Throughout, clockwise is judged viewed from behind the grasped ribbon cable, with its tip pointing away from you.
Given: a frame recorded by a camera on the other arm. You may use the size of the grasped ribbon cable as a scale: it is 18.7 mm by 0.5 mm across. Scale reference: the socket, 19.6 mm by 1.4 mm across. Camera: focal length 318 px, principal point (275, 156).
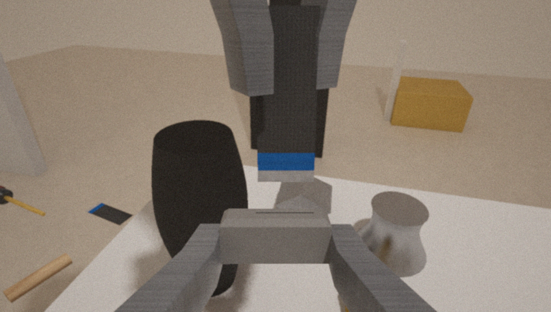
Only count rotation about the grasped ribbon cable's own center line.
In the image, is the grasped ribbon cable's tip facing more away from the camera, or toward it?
away
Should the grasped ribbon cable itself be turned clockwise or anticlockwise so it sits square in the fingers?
anticlockwise
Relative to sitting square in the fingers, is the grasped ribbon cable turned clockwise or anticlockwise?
clockwise
